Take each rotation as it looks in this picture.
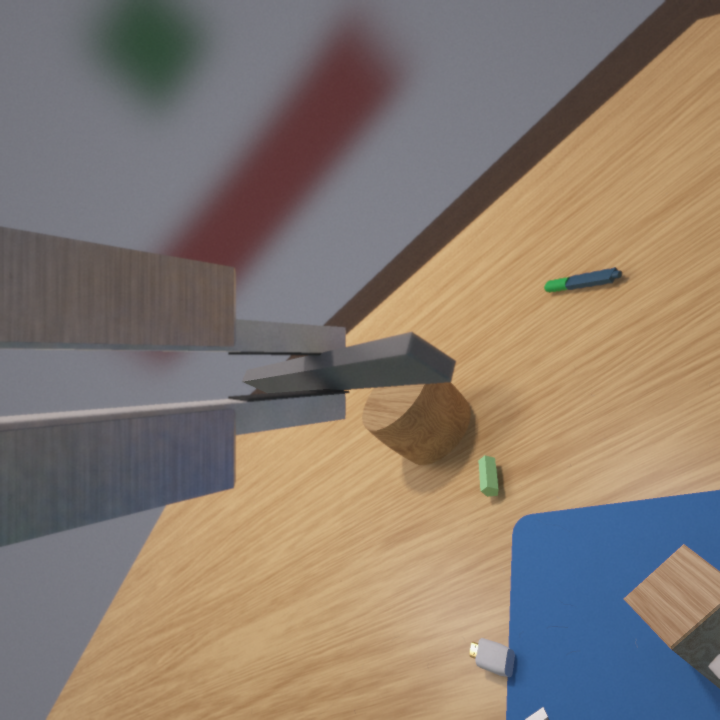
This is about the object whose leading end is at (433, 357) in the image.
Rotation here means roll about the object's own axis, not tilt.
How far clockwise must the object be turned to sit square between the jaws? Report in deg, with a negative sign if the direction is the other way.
-25.5

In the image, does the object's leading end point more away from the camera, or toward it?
toward

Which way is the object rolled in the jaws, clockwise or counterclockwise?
clockwise
